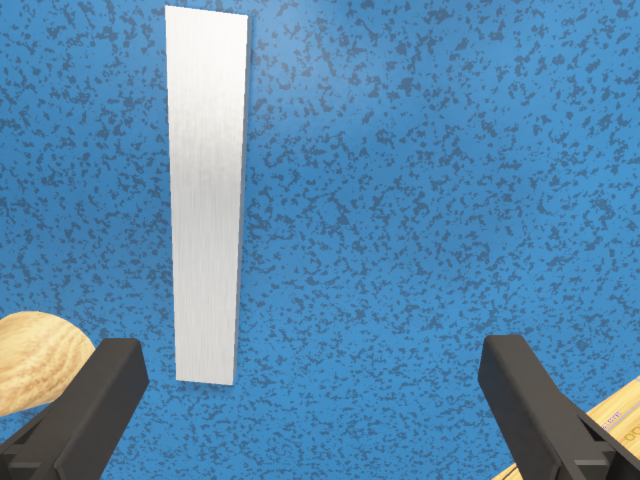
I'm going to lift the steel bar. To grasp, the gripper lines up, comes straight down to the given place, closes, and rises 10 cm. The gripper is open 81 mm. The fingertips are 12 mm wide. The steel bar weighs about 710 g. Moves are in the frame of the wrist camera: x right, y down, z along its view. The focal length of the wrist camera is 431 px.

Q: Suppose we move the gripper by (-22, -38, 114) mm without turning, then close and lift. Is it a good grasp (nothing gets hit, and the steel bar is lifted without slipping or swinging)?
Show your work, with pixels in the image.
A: Open fingertips: (192, 222) and (351, 220)
Their height above the table: 11 mm
Way in: a finger hits the steel bar at (186, 211).
Answer: No

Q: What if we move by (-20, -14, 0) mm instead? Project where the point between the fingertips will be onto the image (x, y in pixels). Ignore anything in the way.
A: (229, 302)

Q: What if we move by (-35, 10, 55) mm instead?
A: (221, 345)

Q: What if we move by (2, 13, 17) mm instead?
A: (320, 389)

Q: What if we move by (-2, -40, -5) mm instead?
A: (301, 194)

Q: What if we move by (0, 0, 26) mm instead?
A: (313, 336)

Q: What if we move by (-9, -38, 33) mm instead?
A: (286, 210)
